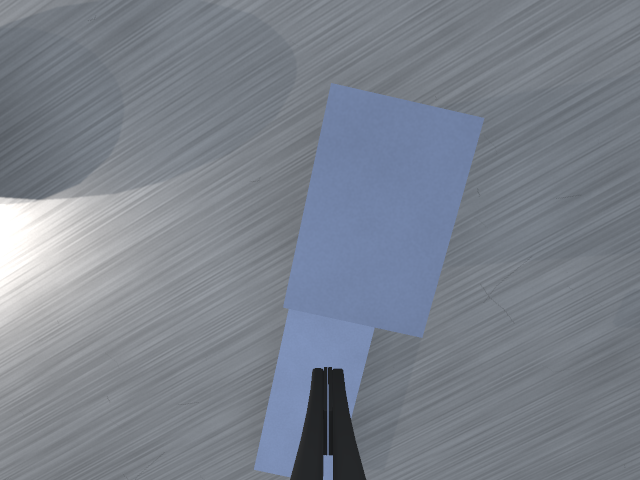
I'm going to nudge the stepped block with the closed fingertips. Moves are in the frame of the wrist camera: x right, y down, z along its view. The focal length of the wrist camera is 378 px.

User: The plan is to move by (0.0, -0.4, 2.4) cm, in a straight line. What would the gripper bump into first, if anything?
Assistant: Nothing

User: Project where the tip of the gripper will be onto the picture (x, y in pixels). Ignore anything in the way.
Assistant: (327, 351)

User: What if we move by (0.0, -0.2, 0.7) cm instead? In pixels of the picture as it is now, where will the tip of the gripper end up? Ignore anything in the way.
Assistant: (327, 372)

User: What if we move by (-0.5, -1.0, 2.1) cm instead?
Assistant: (312, 338)

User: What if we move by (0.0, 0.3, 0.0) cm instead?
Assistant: (327, 395)

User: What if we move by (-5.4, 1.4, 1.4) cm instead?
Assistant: (171, 412)

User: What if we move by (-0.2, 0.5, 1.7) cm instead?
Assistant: (319, 383)

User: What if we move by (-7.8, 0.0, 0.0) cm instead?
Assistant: (74, 387)

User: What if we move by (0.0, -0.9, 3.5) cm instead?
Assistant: (326, 331)

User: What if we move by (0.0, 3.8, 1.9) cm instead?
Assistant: (326, 473)
